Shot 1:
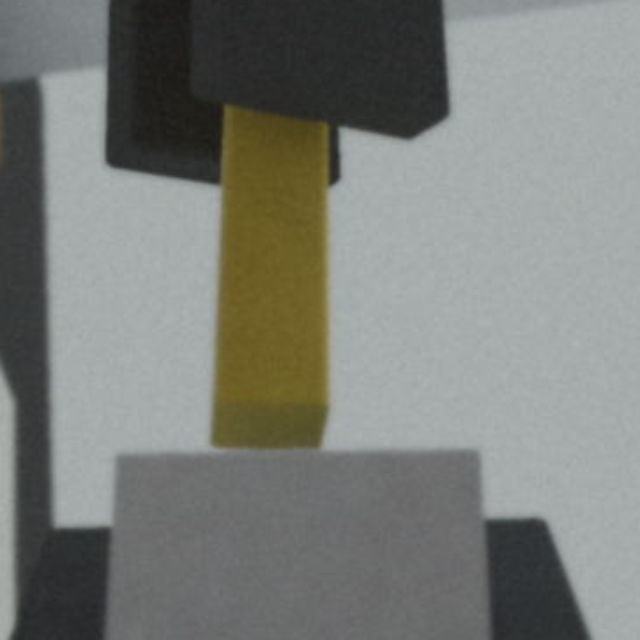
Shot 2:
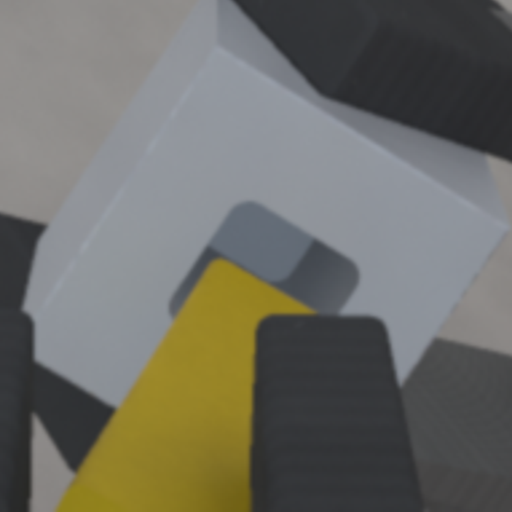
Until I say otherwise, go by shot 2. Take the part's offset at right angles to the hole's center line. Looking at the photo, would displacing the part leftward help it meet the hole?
No

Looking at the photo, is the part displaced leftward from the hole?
Yes

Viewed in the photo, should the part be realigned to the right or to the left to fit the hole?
Right

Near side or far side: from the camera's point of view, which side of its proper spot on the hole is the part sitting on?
Far side

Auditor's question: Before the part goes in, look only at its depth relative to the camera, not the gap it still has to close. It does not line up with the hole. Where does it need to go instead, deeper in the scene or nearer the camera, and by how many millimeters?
Nearer the camera, 1.7 mm

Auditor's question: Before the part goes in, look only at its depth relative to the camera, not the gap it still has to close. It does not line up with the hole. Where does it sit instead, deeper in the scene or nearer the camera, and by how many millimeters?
Deeper in the scene, 1.7 mm

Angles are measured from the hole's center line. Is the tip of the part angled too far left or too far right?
Too far right

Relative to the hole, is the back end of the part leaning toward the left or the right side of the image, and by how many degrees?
Toward the left side, 10 degrees

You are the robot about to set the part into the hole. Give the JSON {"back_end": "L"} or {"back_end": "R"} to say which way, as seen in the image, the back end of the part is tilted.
{"back_end": "L"}

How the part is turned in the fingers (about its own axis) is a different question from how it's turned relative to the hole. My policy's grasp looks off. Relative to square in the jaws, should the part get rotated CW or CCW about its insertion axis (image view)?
CCW

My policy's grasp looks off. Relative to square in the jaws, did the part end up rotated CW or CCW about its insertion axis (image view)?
CW

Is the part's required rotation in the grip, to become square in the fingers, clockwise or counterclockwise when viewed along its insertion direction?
Counterclockwise

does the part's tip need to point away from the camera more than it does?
no

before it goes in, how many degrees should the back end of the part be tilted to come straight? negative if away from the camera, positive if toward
-7°

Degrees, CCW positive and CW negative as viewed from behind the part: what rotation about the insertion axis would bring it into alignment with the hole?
-5°

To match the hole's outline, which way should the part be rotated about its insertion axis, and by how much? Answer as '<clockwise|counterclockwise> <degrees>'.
clockwise 5

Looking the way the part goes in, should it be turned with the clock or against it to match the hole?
With it
